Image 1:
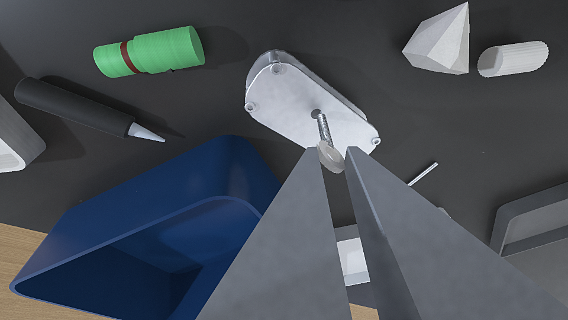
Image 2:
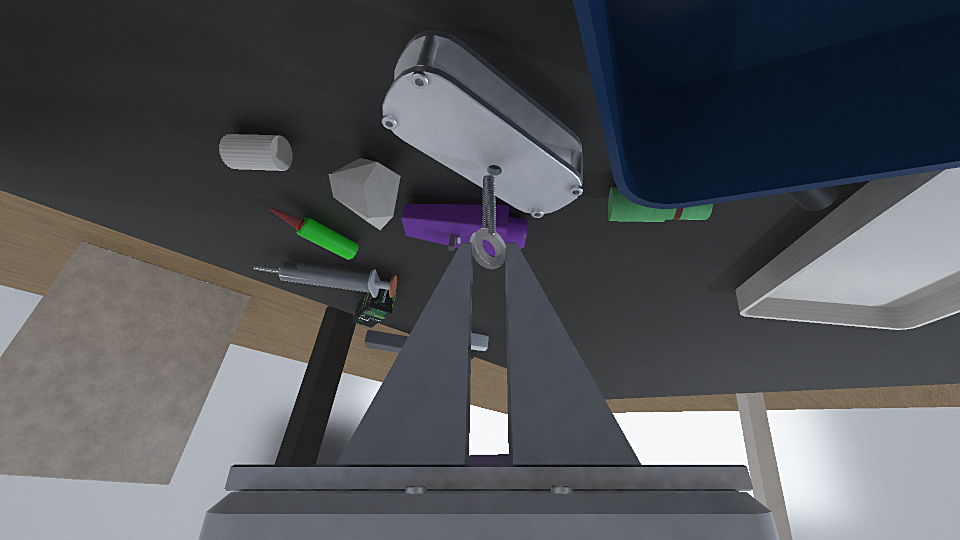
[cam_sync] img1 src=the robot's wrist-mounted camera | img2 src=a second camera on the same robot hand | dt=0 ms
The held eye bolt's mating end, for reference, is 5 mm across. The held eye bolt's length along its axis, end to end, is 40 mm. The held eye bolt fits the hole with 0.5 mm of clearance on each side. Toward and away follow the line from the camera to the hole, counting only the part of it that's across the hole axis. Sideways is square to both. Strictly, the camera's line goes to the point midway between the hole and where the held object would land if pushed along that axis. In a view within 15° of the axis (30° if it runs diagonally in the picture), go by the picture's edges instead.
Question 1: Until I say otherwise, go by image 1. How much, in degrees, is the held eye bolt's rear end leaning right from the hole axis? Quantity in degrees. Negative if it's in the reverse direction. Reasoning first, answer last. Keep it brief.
Leading end at (321, 117)
30 mm back along its center line: (329, 153)
If it were straight, that would be at (337, 153)
The difference has a component of 7.5 px left
At about 2.44 px/mm, that's 7.5 / 2.44 = 3.1 mm
Its rear end leans asin(3.1 / 30) = 6° that way, so its leading end points right
Answer: -6

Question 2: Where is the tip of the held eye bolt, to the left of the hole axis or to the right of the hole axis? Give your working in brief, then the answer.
Leading end at (321, 117), hole at (316, 114)
Gap along the axis ≈ 4.2 mm
Pushed straight in, it lands at (319, 113)
Its miss has a component of 3.1 px right
Scale that way ≈ 1.92 px/mm
Offset = 3.1 / 1.92 = 1.6 mm
Answer: right

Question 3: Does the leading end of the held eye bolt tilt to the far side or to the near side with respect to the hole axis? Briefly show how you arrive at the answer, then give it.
If it were straight, the held eye bolt would be seen about 33° from end-on
It's seen about 30° from end-on
Its rear end leans 33 - 30 = 3° to the near side, so its leading end points to the far side
Answer: far side
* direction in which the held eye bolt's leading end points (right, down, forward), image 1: [-0.01, -0.65, 0.76]
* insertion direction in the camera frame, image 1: [-0.12, -0.65, 0.75]
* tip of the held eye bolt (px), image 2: (489, 178)
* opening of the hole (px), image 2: (494, 170)
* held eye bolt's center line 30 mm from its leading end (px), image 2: (489, 243)
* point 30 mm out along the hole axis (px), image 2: (485, 232)
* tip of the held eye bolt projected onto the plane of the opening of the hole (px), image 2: (490, 170)
